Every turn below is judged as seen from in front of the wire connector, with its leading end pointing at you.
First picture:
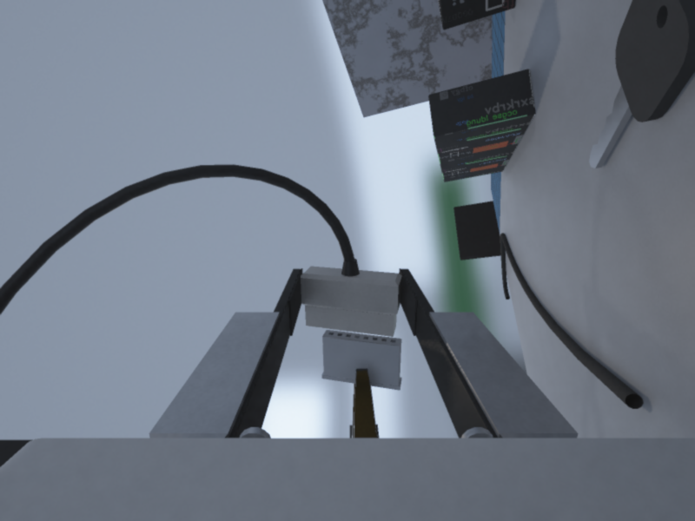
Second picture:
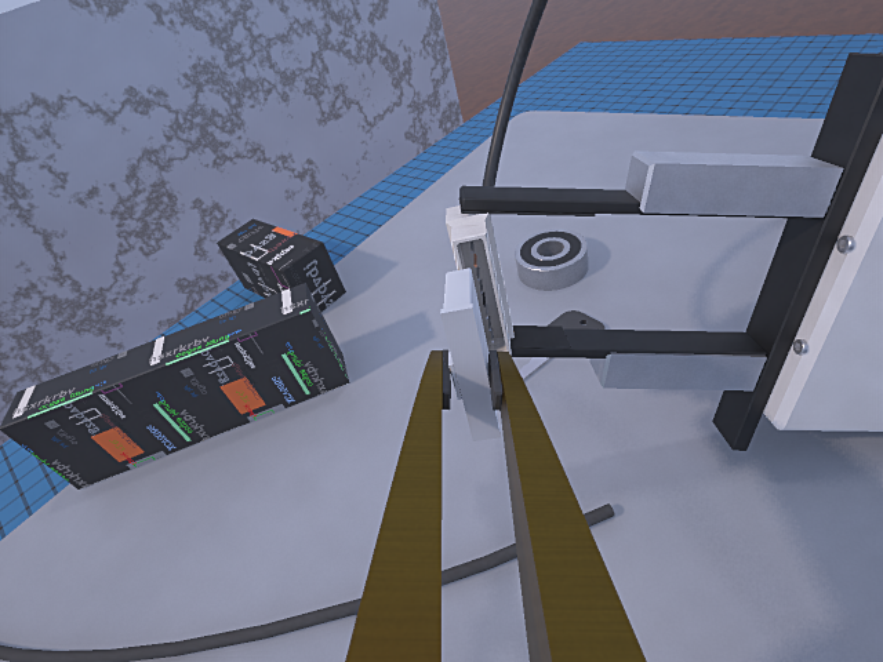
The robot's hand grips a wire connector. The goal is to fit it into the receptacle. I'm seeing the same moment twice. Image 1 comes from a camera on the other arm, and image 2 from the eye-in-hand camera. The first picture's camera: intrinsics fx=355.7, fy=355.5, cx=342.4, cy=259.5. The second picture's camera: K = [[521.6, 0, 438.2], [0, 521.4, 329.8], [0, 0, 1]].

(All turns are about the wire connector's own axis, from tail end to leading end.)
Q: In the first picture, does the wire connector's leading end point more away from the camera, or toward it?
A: Toward
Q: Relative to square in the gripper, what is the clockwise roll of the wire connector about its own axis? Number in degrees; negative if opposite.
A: 14
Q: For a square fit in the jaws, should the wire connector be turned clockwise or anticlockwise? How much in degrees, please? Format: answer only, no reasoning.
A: Anticlockwise, 14°
